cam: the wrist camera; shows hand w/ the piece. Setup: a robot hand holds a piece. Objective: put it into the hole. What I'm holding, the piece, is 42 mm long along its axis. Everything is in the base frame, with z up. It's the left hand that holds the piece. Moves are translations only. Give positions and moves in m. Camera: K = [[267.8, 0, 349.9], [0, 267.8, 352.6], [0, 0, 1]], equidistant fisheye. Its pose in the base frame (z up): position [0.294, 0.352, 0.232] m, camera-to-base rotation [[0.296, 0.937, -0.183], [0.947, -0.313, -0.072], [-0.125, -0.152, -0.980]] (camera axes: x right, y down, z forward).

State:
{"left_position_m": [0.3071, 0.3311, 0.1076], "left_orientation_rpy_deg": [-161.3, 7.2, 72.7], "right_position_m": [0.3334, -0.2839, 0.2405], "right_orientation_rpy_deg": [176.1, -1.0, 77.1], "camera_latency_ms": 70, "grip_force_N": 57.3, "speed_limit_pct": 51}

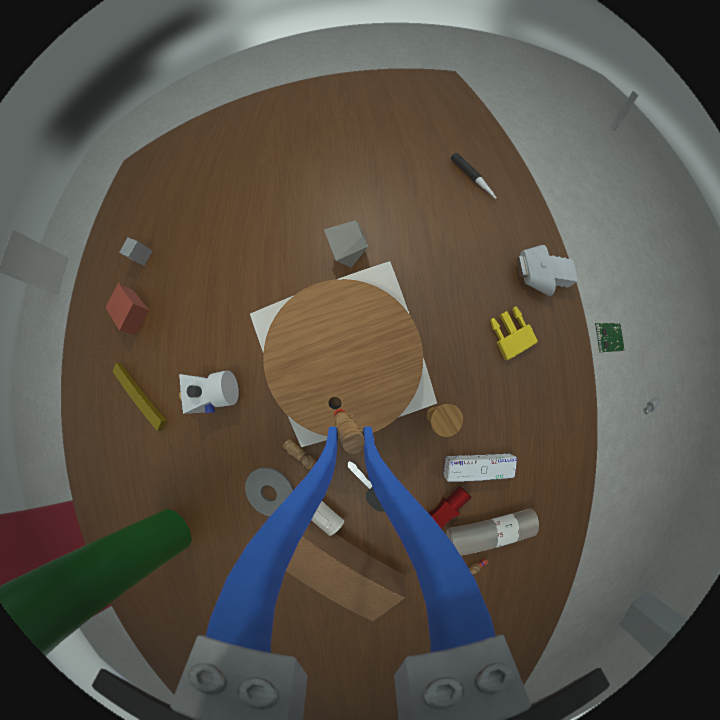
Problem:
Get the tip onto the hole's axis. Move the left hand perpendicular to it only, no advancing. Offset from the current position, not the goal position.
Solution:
[-0.0040, -0.0025, 0.0011]
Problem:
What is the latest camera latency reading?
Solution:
70 ms
